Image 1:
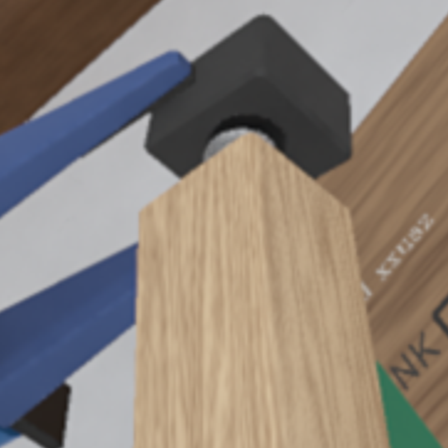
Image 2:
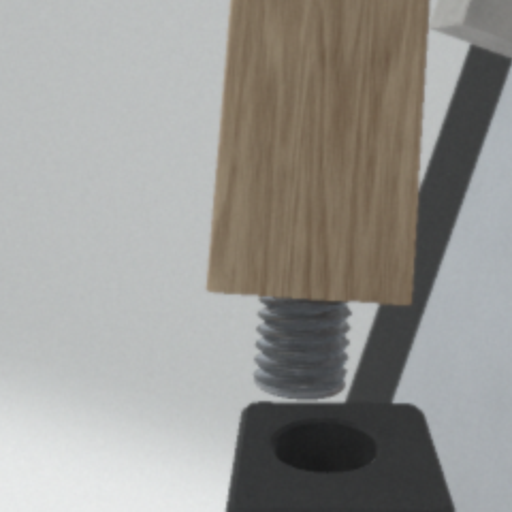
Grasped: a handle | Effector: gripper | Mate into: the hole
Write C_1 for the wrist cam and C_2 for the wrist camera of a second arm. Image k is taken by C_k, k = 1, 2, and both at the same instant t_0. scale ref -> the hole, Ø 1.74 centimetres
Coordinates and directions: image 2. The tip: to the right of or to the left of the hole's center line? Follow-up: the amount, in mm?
4.6 mm left
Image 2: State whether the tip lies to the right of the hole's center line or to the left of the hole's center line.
left
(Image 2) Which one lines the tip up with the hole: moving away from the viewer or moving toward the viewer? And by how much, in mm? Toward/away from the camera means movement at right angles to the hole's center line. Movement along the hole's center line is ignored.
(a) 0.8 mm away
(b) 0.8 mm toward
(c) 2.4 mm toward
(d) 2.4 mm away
c
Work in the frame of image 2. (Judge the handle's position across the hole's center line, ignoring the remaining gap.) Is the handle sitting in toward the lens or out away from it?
out
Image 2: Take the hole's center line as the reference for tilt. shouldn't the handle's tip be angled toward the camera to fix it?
no
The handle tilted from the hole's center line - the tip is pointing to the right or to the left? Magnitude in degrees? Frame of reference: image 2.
2.9 degrees left
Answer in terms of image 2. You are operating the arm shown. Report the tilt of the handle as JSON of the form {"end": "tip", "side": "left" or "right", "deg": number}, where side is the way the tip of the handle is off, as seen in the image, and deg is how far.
{"end": "tip", "side": "left", "deg": 2.9}
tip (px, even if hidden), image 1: [240, 155]
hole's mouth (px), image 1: [248, 145]
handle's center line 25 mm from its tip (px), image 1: [246, 239]
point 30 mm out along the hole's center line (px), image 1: [240, 244]
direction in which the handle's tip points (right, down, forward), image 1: [-0.04, -0.67, 0.74]
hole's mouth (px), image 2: [325, 443]
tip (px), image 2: [299, 384]
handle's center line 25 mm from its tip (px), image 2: [310, 236]
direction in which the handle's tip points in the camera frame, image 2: [-0.07, 1.00, 0.01]
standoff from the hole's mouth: 9.0 mm
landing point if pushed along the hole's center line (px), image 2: [298, 436]
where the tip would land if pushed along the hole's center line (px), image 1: [242, 128]
